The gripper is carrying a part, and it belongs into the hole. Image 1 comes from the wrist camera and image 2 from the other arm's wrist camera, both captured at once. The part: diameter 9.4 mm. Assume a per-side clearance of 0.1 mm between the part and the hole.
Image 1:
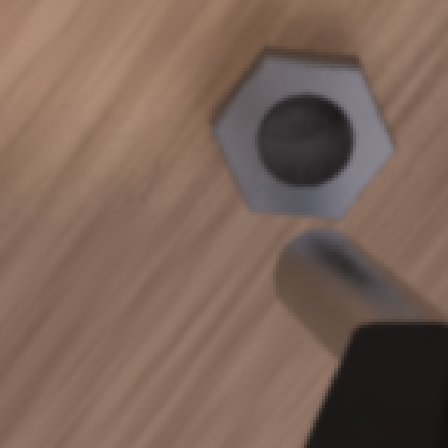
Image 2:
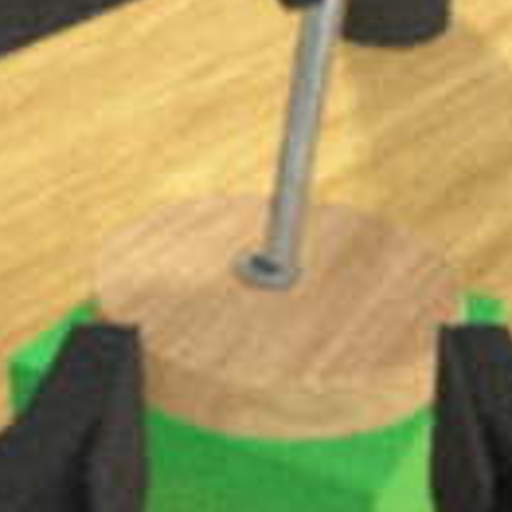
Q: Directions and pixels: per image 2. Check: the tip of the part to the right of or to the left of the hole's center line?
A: Right
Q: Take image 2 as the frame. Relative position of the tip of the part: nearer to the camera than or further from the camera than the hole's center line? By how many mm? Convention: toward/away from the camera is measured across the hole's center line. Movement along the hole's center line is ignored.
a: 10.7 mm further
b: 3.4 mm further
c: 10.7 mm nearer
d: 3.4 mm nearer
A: c
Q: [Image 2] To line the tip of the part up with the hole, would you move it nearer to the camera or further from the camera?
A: Further
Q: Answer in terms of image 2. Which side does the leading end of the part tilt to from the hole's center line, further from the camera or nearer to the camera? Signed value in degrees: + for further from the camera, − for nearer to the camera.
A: -11.2
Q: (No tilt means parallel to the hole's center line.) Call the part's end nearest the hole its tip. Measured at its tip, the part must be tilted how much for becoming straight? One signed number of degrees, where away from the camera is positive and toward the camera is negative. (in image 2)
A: +11.2°
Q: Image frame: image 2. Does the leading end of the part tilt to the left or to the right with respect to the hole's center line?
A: Left
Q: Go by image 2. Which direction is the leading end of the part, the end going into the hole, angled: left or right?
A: left
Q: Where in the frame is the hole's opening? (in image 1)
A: [305, 141]
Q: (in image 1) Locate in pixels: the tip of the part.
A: [321, 275]
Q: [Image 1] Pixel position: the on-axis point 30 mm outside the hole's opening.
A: [344, 256]
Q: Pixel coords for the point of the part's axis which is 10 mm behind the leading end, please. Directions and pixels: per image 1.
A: [346, 298]
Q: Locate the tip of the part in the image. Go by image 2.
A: [280, 260]
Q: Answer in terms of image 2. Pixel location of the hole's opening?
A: [267, 263]
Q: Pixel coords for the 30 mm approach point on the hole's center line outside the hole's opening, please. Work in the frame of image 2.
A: [276, 157]
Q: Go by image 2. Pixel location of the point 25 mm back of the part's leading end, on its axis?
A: [296, 163]
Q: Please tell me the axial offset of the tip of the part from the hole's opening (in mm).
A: 7.2
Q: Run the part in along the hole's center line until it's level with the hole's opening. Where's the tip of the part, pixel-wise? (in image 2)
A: [277, 285]
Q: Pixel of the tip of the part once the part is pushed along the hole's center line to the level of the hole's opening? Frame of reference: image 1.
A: [312, 248]
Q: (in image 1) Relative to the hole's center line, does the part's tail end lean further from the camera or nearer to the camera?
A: Nearer
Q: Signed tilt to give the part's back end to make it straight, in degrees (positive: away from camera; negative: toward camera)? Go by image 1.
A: +7.6°
